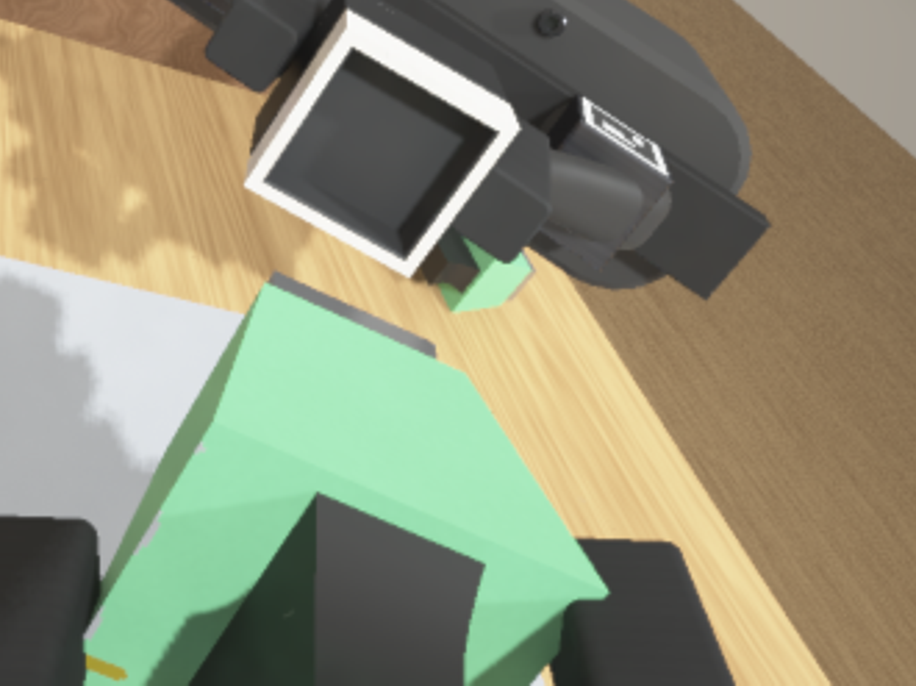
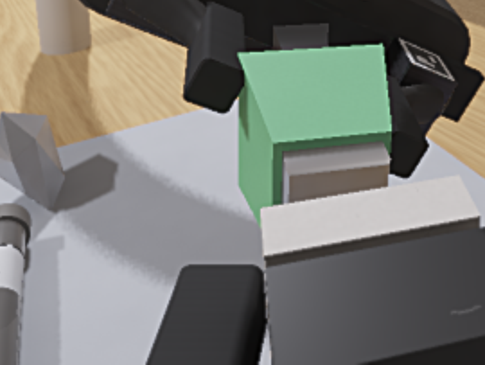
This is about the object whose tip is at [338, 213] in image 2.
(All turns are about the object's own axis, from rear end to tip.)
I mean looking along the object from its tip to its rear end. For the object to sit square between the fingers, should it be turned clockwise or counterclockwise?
Clockwise
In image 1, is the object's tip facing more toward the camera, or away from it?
Away
